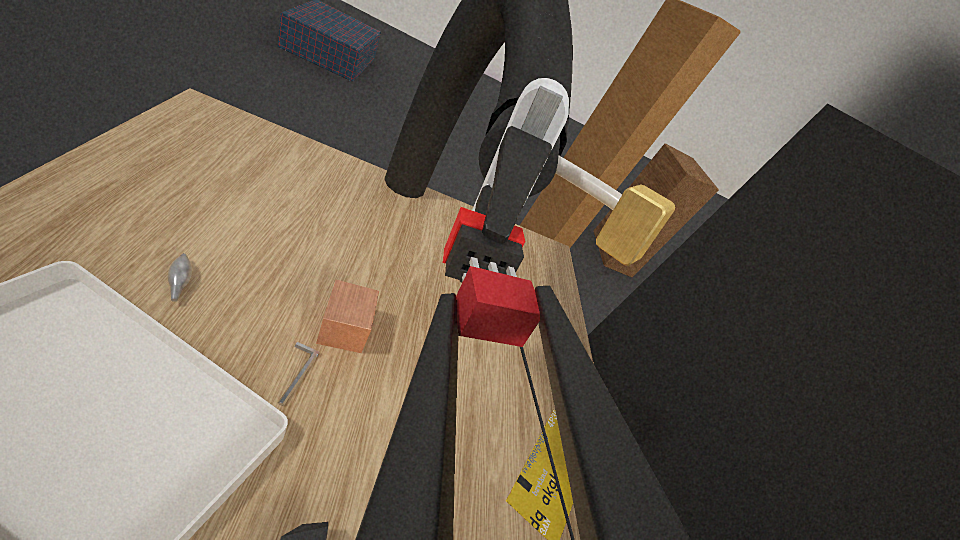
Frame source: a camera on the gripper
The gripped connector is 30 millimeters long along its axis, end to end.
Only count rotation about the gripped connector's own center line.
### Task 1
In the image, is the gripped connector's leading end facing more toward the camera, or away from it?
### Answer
away
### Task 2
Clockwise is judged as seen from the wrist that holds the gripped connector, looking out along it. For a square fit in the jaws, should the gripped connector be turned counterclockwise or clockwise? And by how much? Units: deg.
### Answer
27° counterclockwise
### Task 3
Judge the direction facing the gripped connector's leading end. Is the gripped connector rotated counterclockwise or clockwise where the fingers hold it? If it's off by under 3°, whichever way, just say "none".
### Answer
counterclockwise
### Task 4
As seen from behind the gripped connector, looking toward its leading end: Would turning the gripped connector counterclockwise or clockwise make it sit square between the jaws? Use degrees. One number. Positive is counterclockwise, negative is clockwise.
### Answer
27
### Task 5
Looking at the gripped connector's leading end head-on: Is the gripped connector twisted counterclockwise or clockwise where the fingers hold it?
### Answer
counterclockwise
